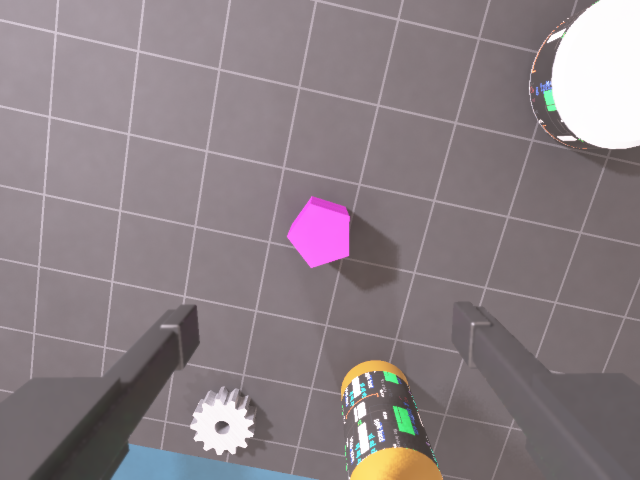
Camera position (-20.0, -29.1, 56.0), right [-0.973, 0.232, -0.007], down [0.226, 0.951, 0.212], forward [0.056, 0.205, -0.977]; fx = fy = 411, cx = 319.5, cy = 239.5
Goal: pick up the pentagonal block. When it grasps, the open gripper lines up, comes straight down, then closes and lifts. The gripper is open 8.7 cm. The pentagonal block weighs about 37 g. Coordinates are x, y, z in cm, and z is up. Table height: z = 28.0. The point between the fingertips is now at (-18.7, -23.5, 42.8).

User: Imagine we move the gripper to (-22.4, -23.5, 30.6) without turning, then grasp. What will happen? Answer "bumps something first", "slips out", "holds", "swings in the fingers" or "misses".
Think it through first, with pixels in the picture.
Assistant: Open fingertips: (312, 230) and (451, 228)
Their height above the table: 2.6 cm
Way in: a finger hits the pentagonal block at (303, 246).
Answer: bumps something first

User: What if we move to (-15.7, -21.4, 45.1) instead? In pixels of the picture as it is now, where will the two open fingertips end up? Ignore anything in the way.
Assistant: (102, 438) and (388, 436)

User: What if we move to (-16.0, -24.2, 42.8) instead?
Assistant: (117, 320) and (370, 318)

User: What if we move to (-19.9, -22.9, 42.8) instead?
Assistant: (237, 331) and (489, 328)

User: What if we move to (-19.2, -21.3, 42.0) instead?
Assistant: (236, 364) and (469, 363)

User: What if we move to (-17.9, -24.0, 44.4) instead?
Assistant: (154, 336) and (440, 334)

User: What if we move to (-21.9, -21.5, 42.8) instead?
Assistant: (303, 356) and (553, 354)
